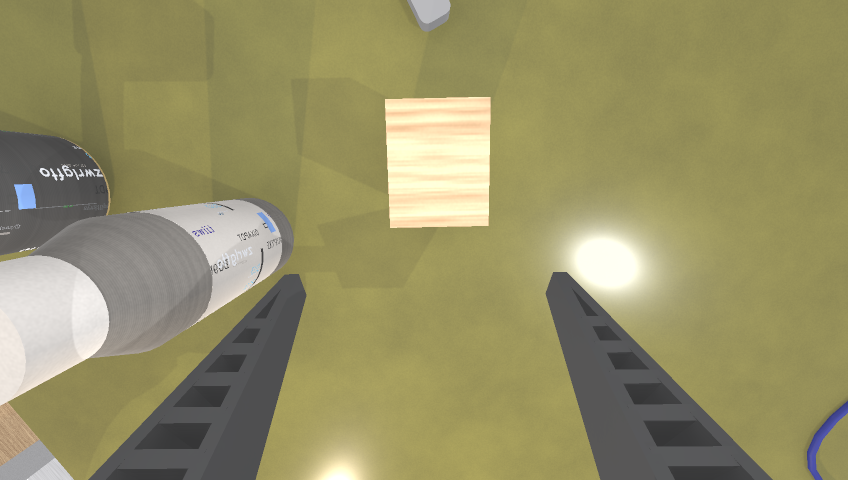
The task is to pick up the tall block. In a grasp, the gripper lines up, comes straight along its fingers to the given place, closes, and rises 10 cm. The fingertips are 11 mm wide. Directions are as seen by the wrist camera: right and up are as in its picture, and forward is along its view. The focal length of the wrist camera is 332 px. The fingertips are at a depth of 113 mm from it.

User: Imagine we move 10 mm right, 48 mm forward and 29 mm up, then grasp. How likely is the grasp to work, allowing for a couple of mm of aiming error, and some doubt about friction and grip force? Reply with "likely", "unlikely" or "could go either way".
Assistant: could go either way

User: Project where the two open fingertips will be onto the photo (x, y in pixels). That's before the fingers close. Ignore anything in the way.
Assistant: (359, 211) and (532, 210)

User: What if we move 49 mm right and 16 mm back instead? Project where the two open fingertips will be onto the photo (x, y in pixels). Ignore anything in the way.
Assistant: (448, 292) and (735, 290)

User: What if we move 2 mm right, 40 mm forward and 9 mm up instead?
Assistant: (339, 253) and (521, 252)

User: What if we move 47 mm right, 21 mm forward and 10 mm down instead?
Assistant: (438, 303) and (645, 301)

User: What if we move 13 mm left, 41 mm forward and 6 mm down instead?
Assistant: (307, 285) and (487, 284)

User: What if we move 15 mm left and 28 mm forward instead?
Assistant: (291, 276) and (488, 274)
